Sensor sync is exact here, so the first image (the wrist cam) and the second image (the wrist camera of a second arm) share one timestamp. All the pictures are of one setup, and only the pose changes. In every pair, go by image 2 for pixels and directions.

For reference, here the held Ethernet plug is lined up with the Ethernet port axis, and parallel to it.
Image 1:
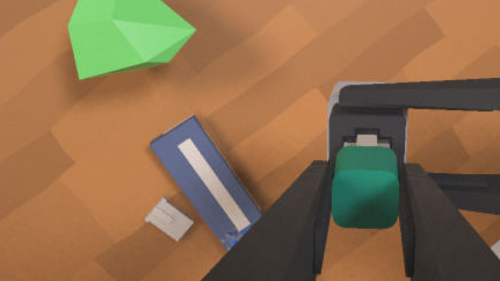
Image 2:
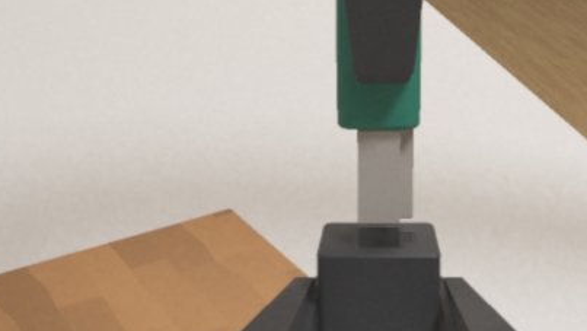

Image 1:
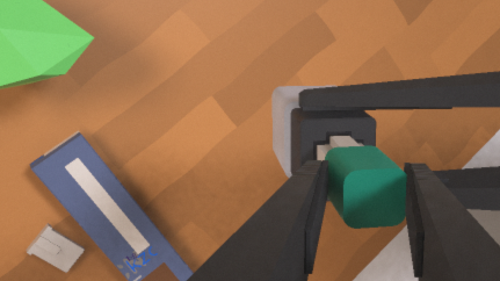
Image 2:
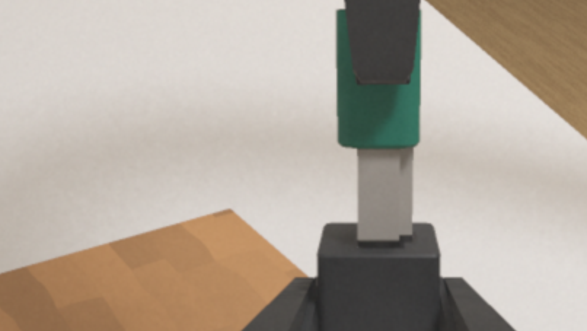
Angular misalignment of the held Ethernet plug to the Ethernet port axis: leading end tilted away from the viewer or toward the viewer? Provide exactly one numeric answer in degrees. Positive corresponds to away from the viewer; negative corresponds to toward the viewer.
0
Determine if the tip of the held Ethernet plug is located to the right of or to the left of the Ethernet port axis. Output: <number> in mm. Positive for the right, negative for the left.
0.0
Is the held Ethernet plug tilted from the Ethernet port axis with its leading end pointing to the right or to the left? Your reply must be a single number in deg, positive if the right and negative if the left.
0
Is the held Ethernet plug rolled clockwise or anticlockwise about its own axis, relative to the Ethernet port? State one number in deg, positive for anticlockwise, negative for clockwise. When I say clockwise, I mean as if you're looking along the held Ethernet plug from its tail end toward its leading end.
0
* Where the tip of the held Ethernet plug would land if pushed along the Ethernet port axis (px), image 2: [378, 237]

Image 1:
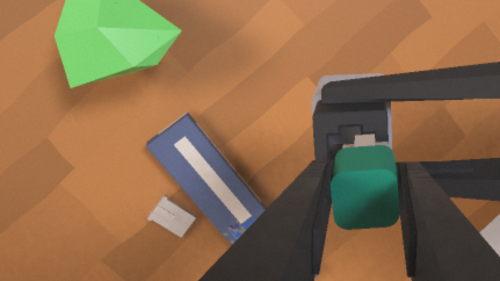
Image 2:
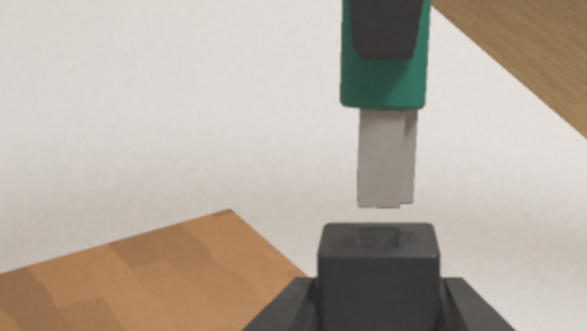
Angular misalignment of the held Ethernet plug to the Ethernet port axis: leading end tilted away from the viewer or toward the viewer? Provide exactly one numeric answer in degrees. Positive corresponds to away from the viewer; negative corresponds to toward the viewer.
0
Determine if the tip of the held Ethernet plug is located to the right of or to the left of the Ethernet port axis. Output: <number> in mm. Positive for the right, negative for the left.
-0.2
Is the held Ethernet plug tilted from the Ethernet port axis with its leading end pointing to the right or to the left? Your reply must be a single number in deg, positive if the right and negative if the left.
-2
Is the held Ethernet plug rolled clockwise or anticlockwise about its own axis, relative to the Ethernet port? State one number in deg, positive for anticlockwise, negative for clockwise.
2
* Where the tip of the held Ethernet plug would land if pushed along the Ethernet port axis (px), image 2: [377, 244]
